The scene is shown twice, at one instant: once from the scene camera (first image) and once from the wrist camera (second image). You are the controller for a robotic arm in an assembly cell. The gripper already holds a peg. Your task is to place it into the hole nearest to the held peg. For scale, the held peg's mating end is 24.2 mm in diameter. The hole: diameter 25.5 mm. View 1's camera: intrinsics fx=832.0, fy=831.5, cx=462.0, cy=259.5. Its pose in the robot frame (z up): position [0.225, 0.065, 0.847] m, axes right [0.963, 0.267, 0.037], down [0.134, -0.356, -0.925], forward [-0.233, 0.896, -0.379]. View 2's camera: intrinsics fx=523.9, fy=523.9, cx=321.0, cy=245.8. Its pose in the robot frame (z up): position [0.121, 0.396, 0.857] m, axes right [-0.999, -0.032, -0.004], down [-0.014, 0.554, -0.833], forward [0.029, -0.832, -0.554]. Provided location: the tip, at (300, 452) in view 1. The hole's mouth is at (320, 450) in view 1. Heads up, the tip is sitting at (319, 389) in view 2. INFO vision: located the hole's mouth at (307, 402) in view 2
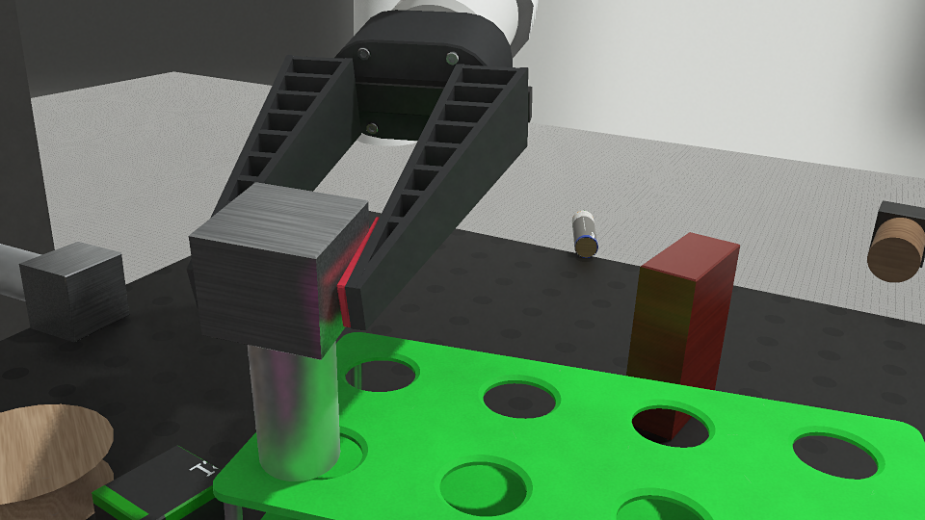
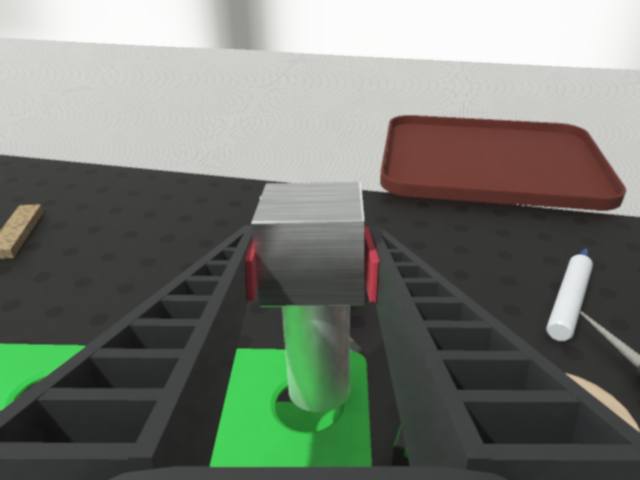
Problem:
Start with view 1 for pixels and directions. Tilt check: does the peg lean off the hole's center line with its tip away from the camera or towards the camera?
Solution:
Away
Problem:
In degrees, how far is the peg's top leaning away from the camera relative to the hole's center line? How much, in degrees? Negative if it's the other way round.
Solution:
-7
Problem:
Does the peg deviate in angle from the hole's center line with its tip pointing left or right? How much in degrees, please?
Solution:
1° right
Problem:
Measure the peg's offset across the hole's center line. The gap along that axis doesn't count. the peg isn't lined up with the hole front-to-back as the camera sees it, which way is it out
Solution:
forward, toward the camera
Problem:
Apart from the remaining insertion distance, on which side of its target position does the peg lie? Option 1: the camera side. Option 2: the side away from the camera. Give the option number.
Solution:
1
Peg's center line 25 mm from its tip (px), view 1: (295, 386)
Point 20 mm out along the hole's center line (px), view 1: (319, 394)
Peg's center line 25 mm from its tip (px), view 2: (317, 337)
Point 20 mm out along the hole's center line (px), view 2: (306, 365)
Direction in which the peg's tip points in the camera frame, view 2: [0.04, 0.89, 0.45]
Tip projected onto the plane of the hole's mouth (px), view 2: (319, 392)
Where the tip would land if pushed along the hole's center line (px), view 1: (300, 457)
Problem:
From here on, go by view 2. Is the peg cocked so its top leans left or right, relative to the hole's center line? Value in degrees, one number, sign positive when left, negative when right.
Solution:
2
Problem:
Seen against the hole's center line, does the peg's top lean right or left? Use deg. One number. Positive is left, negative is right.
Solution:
2
